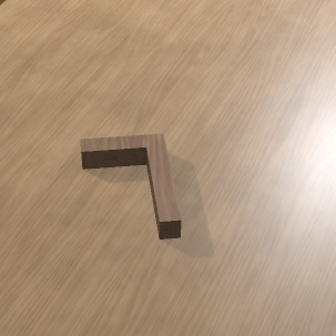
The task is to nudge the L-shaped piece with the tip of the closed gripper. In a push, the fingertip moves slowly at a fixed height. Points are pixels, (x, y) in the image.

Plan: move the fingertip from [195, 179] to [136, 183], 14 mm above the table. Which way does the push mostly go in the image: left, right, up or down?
left

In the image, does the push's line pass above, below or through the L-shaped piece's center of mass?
Below it

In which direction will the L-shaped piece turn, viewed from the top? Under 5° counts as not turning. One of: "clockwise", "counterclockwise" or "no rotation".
clockwise
